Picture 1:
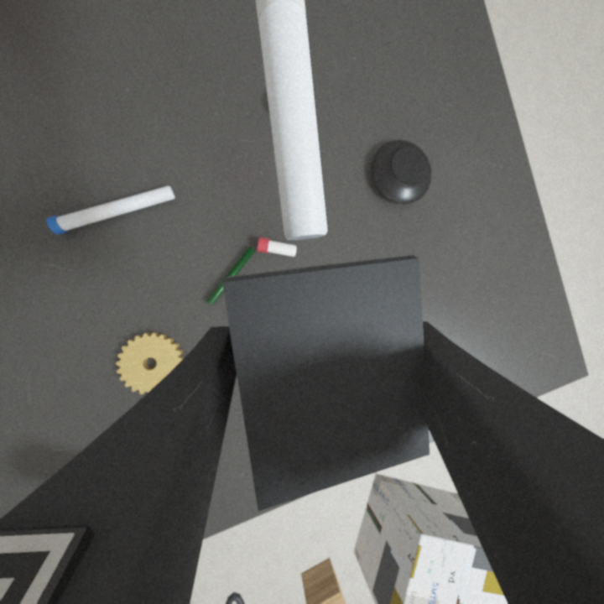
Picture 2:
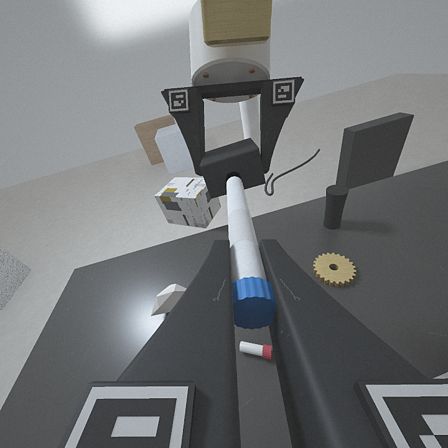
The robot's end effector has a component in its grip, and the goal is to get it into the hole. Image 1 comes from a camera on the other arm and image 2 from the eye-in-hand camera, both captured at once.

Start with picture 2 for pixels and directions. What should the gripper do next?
It's lined up and straight, so guide it straight in.
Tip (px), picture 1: (306, 237)
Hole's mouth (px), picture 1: (309, 266)
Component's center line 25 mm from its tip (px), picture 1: (295, 140)
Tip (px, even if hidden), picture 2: (234, 183)
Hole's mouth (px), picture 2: (233, 179)
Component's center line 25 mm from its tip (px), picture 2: (236, 197)
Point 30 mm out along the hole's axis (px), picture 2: (236, 195)
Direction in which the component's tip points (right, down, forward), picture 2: [0.00, -0.52, 0.86]
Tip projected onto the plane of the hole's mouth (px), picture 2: (233, 180)
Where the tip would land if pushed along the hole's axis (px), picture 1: (309, 266)
